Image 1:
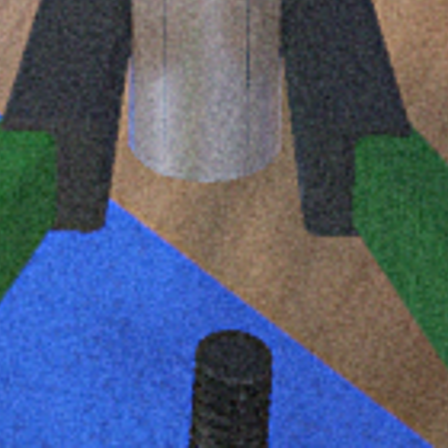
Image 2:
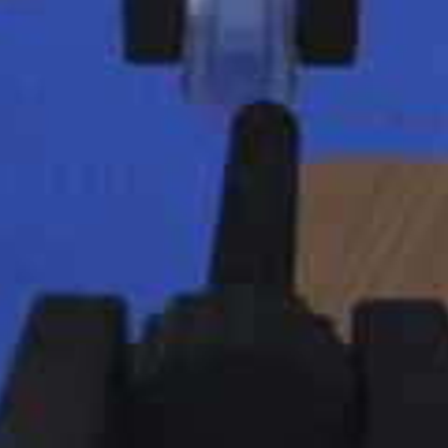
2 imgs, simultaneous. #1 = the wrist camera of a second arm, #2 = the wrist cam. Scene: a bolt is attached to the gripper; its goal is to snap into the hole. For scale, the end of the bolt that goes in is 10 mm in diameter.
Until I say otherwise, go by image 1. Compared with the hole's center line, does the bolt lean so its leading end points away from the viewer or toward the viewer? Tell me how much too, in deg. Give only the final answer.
away, 3°
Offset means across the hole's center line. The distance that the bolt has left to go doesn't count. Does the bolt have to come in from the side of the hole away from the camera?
No
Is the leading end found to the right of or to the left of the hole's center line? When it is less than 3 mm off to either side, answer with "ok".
right
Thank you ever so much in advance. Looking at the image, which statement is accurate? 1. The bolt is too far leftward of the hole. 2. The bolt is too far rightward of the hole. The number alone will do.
2
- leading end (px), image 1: [234, 352]
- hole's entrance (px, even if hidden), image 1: [205, 140]
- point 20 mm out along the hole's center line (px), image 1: [204, 290]
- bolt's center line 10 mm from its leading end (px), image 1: [229, 430]
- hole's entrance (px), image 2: [239, 81]
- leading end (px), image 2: [265, 129]
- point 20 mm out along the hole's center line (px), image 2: [238, 145]
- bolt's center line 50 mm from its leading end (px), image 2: [245, 345]
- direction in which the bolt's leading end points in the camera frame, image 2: [0.07, -0.31, 0.95]
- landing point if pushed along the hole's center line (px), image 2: [263, 52]
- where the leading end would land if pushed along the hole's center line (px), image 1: [236, 162]
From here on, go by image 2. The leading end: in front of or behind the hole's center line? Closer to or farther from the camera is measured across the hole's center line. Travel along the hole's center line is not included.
in front
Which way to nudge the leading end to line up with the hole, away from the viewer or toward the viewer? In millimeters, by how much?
away, 5.1 mm
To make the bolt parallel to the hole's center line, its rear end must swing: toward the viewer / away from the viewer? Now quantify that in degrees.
away, 3°
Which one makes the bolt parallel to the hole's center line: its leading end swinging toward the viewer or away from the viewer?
toward
